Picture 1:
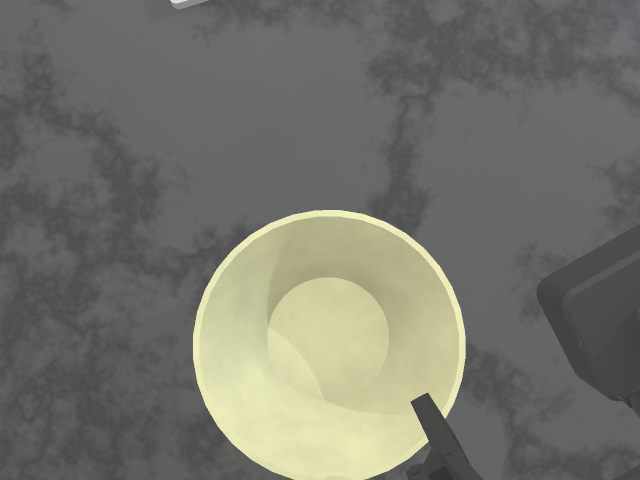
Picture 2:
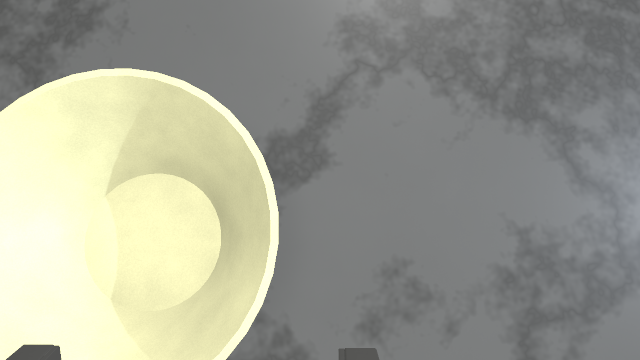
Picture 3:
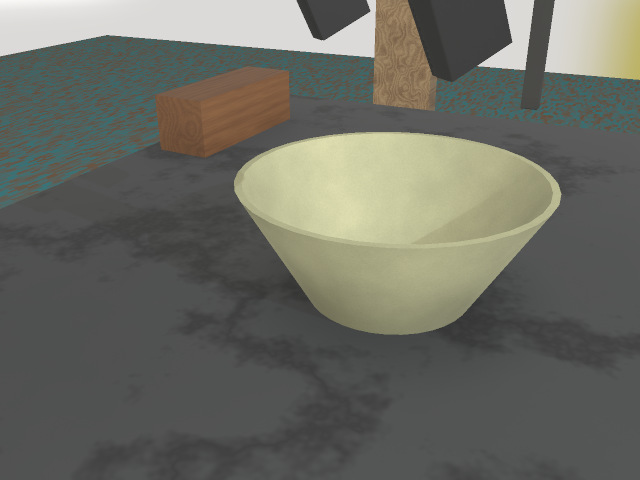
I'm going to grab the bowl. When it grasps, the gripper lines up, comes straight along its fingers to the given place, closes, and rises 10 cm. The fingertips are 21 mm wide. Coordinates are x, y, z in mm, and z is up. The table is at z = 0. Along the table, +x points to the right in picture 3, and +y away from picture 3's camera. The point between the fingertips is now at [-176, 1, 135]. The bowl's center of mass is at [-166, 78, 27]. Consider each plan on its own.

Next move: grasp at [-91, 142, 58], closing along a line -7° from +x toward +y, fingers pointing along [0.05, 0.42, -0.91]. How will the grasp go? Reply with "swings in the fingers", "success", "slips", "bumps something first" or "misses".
bumps something first

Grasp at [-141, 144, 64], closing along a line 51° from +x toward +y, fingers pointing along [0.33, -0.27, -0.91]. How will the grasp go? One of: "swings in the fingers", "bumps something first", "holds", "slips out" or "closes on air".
slips out
